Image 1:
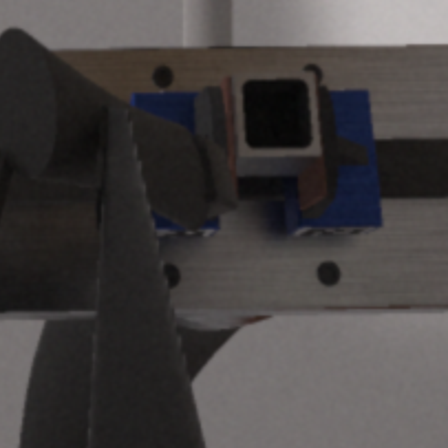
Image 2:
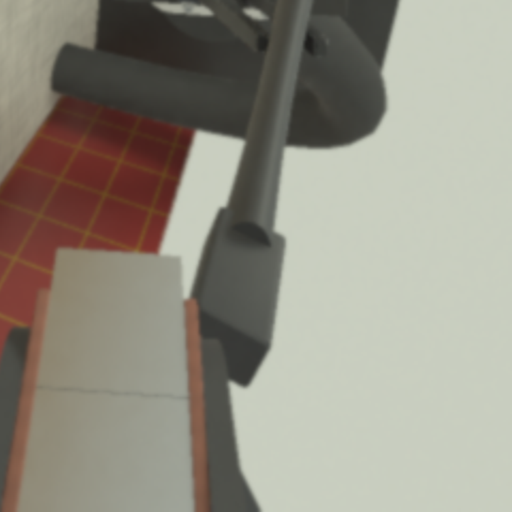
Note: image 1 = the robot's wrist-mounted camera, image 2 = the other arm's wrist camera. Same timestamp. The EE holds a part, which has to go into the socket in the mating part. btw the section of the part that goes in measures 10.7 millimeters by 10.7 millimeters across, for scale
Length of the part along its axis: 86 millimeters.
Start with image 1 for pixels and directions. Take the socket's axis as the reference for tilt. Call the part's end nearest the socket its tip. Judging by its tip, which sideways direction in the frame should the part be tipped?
Left
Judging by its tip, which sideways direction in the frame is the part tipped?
Right
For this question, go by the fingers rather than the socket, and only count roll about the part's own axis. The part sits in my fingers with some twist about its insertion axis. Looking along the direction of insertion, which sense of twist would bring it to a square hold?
Clockwise
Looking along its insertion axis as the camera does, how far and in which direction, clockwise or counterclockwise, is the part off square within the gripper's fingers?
It's 11° counterclockwise off square in the fingers.
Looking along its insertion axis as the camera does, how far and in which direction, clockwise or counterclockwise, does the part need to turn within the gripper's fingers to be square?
It needs to turn 11° clockwise in the fingers.
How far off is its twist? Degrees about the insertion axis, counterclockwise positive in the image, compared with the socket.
+11
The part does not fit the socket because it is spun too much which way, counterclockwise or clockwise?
counterclockwise
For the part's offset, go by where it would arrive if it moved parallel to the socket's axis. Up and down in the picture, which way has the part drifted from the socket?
Down
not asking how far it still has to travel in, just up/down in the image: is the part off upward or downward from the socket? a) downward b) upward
a
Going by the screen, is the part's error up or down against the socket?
The error is down on the screen.
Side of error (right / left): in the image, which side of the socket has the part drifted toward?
Left
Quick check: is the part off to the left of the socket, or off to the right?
It's off to the left.
